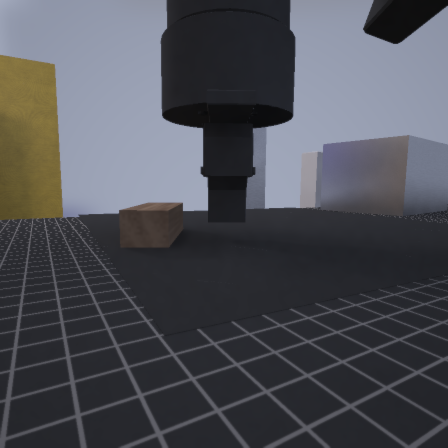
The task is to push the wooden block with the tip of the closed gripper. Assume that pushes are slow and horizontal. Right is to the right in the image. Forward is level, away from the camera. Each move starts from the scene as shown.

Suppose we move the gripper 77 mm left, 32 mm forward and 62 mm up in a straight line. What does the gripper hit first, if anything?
Nothing

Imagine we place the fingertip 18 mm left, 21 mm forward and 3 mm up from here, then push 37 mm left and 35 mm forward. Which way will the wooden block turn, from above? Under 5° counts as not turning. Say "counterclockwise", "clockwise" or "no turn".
counterclockwise

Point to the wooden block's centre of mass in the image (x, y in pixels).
(156, 221)

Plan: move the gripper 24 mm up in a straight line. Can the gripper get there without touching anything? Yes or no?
Yes

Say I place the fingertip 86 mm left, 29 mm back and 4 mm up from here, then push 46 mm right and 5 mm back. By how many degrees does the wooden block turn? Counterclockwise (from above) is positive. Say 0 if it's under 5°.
34

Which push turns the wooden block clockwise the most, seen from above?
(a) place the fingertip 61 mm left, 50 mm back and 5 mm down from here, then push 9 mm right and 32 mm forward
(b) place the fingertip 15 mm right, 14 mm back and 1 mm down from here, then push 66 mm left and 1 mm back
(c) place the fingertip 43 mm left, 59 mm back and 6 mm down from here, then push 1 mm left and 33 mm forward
(b)

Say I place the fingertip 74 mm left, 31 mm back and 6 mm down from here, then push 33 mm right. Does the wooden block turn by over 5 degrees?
Yes.

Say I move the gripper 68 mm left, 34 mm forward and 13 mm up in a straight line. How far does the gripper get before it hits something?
About 22 mm

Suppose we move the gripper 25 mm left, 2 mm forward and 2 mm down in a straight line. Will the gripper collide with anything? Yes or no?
Yes
